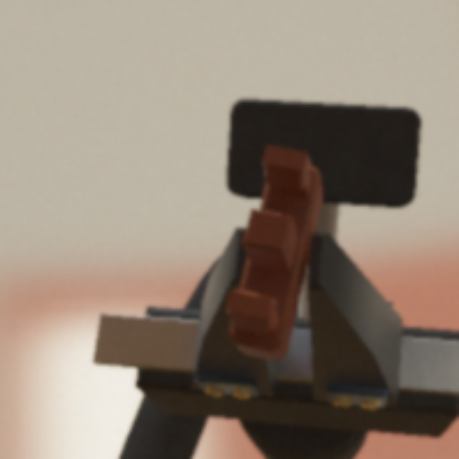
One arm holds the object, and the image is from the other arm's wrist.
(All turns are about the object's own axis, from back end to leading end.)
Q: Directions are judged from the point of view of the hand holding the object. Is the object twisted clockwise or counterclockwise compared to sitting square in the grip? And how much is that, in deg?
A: Counterclockwise, 8°
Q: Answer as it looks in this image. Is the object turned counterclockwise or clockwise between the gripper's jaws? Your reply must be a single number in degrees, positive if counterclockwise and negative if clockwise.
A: -8
